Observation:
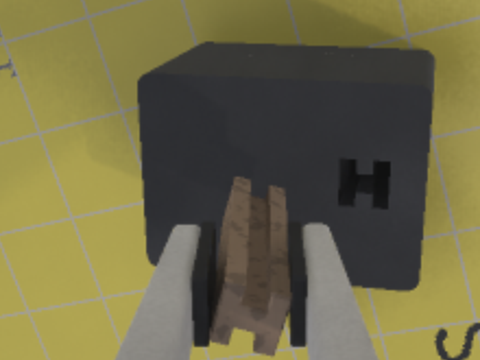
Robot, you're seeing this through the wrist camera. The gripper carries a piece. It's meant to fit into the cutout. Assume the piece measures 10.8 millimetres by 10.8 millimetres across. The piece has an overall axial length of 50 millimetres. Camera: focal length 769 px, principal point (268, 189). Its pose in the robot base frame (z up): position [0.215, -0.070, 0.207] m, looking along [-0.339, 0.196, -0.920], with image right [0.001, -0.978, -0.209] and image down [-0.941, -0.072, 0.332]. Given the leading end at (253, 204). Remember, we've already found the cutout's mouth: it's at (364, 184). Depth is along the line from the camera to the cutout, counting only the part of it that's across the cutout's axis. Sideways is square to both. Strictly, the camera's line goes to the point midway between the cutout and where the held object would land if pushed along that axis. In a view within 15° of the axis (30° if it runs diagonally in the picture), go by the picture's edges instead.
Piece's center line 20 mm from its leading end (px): (252, 242)
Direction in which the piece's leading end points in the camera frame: [-0.01, -0.34, 0.94]
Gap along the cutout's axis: 12.0 mm
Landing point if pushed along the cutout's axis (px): (265, 186)
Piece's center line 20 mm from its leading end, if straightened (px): (229, 241)
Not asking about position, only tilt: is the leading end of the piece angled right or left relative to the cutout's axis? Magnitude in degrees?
12 deg left
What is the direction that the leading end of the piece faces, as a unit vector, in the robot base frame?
[0.00, 0.22, -0.98]
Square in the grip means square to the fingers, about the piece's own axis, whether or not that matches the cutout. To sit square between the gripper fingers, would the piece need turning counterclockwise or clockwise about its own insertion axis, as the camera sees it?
Counterclockwise
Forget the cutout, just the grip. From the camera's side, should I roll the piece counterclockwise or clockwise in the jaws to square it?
counterclockwise
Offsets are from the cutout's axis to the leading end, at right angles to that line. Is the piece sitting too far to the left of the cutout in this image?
Yes
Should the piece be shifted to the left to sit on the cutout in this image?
No
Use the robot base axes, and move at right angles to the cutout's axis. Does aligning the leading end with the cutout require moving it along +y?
No
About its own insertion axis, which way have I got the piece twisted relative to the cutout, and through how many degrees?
Clockwise, through 16 degrees.
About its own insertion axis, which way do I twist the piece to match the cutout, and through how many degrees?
Counterclockwise, through 16 degrees.
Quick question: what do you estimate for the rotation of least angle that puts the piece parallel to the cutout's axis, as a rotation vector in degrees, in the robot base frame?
[-12, 0, 0]
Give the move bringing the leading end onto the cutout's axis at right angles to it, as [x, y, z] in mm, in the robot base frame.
[2.3, -22.4, 0.0]
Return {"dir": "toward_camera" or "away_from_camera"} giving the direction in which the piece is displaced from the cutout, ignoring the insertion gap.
{"dir": "away_from_camera"}
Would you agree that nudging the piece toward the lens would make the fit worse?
No
